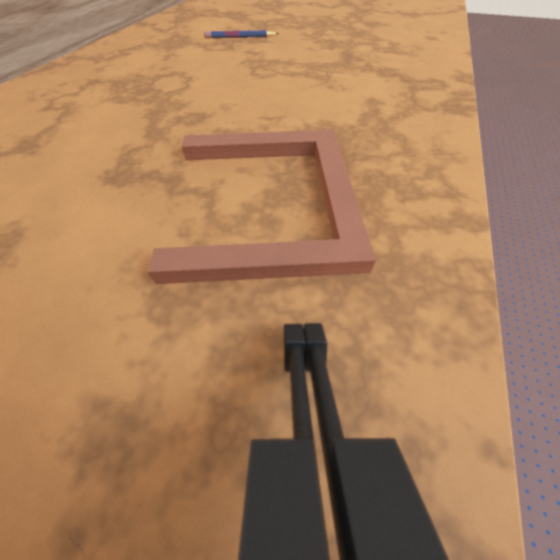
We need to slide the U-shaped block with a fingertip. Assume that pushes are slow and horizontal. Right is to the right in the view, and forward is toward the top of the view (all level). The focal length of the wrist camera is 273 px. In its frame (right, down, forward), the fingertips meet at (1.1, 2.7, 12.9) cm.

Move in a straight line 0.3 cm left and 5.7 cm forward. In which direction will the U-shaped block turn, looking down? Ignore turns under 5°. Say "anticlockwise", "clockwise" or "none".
none
